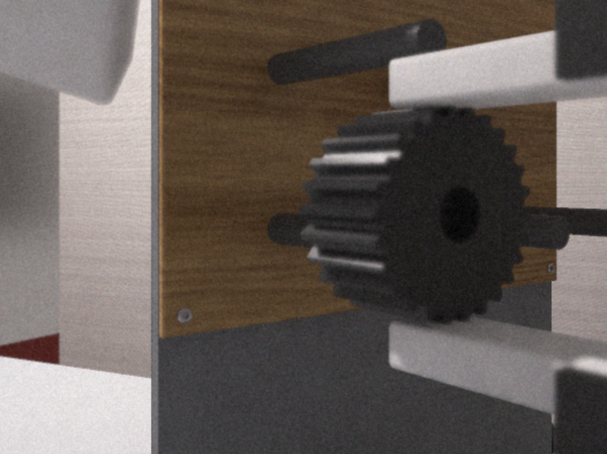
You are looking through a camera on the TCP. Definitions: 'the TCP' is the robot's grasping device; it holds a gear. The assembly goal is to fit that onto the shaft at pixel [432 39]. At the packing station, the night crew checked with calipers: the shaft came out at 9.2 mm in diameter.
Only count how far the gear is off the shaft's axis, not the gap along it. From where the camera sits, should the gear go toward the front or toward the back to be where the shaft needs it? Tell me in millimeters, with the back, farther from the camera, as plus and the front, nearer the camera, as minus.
+24.3 mm

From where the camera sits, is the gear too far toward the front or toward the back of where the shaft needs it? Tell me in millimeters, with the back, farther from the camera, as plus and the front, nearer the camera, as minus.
-24.3 mm

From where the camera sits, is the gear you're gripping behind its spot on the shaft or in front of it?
In front

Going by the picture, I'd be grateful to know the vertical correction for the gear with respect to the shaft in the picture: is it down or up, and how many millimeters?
Up, 35.9 mm
